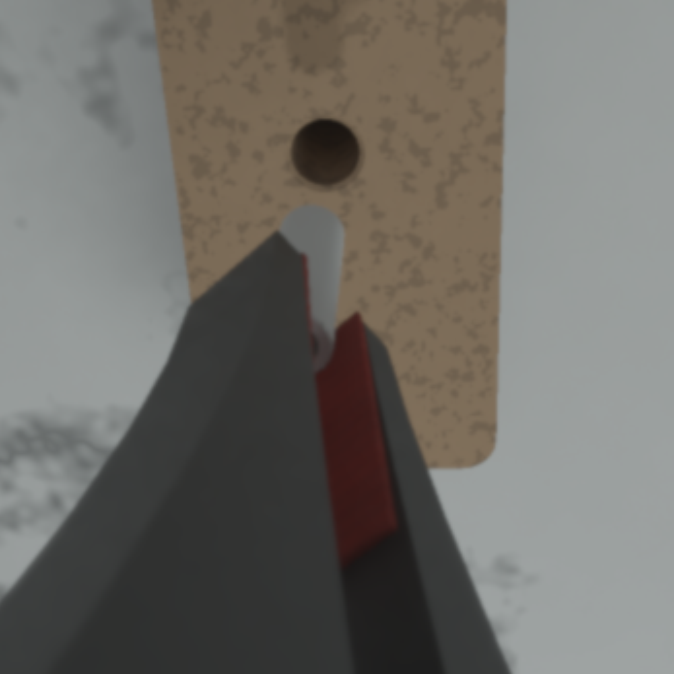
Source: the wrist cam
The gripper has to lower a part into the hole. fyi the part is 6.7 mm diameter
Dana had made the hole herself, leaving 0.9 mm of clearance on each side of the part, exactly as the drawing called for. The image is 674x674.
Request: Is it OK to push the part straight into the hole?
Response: Yes. It's lined up and straight, so guide it straight in.

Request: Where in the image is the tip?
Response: [311, 235]

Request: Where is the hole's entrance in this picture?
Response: [324, 154]

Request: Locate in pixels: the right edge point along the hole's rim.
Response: [359, 160]

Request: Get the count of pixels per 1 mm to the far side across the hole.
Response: 7.9

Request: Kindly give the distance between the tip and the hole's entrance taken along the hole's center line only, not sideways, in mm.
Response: 26

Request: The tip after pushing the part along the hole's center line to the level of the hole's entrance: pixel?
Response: [326, 153]
